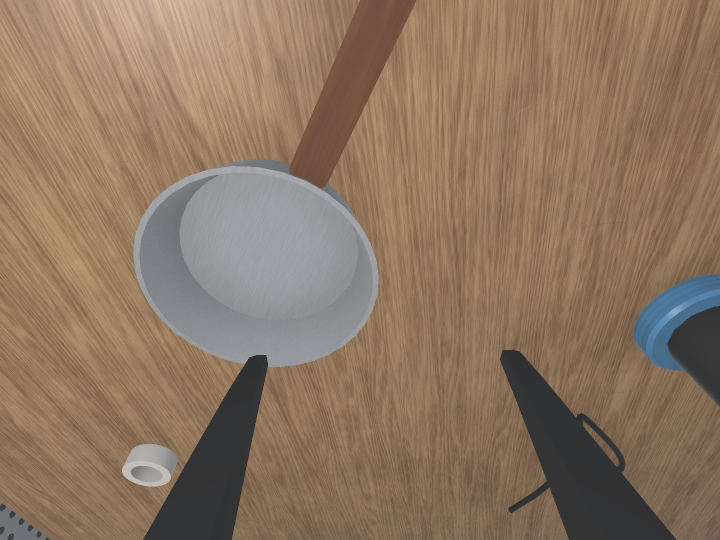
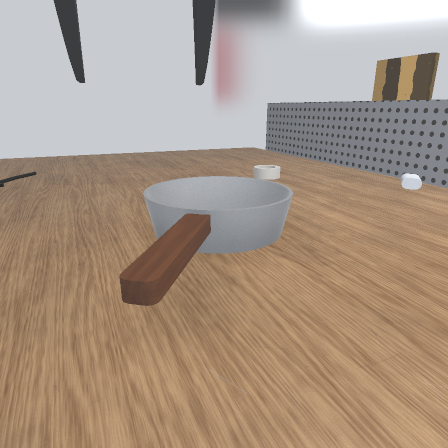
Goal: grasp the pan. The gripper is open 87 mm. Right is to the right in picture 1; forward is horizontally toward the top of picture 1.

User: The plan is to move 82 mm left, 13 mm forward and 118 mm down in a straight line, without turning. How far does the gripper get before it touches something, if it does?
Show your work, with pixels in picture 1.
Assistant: Path of the gripper's tip: [384, 357] to [236, 201]
Height above the table: 141 mm to 23 mm
After 128 mm, a finger hits the pan at [160, 210].
Answer: About 128 mm
